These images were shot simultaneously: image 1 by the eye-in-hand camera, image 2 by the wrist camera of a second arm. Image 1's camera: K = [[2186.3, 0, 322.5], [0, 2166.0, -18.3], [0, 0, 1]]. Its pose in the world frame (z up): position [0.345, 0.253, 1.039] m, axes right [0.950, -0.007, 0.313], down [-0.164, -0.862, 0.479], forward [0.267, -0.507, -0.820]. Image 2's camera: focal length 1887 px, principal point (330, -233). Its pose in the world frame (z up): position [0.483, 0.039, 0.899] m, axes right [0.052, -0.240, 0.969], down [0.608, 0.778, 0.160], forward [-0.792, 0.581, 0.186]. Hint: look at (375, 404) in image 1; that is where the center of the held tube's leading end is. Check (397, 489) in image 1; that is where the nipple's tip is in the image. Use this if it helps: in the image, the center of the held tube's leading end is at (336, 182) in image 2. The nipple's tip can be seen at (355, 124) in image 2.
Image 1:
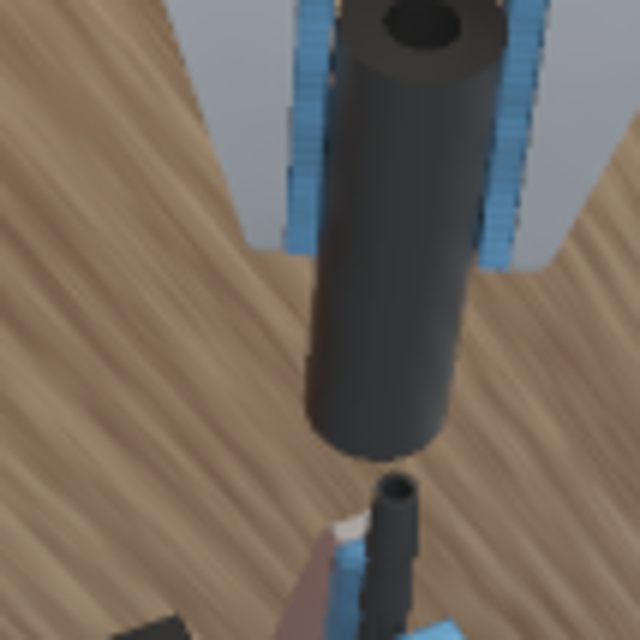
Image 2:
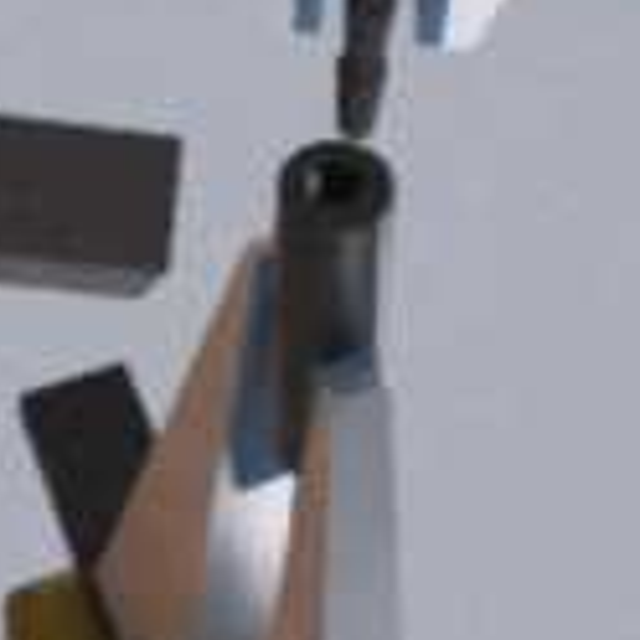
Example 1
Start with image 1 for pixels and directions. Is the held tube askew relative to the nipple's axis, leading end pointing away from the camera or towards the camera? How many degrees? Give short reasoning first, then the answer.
If it were straight, the held tube would be seen about 40° from end-on
It's seen about 38° from end-on
Its tail end leans 40 - 38 = 2° towards the camera, so its leading end points away from the camera
Answer: 2° away
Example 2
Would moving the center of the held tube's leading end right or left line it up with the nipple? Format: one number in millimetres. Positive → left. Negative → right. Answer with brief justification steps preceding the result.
Leading end at (375, 404), nipple at (397, 489)
Gap along the axis ≈ 9.2 mm
Pushed straight on, it lands at (367, 488)
Its miss has a component of 30.2 px left
Scale that way ≈ 14.34 px/mm
Offset = 30.2 / 14.34 = 2.1 mm
Answer: -2.1
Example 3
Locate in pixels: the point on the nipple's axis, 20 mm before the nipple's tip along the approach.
(418, 297)
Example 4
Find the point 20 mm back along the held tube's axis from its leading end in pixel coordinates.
(400, 204)
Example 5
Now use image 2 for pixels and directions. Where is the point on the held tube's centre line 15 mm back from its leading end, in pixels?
(329, 298)
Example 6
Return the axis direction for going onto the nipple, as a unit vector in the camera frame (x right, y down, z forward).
[0.07, -0.79, -0.60]
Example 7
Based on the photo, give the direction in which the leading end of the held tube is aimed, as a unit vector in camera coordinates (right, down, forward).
[0.03, -0.80, -0.61]
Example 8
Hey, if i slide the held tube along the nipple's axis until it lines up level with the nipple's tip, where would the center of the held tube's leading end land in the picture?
(344, 104)
